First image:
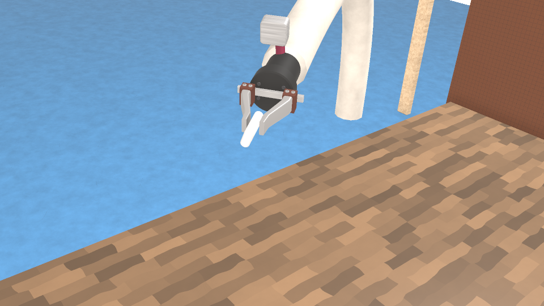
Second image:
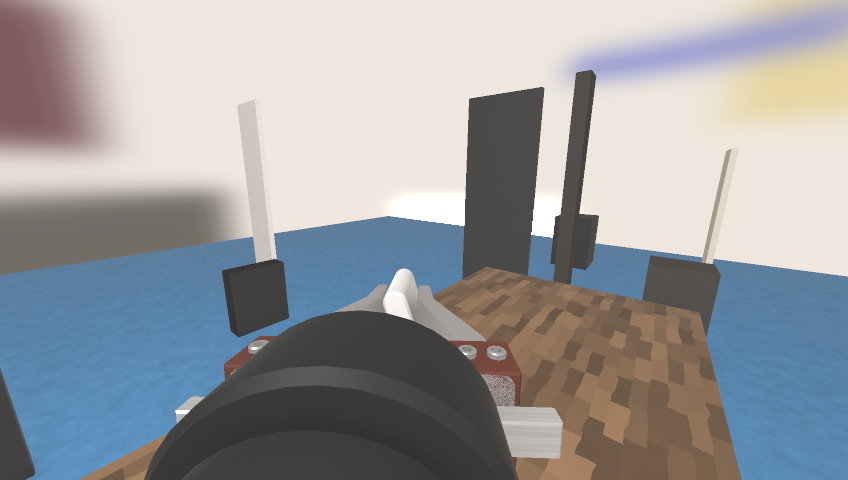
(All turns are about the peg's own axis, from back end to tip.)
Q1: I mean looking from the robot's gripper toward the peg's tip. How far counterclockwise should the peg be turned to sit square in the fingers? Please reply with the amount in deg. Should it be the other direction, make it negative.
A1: -18
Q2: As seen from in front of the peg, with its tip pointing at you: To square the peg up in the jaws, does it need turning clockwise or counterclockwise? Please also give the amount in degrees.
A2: counterclockwise, 18°
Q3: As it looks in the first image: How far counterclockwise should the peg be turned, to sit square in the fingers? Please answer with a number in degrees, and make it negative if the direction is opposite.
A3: 18
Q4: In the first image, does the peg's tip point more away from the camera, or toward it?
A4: toward
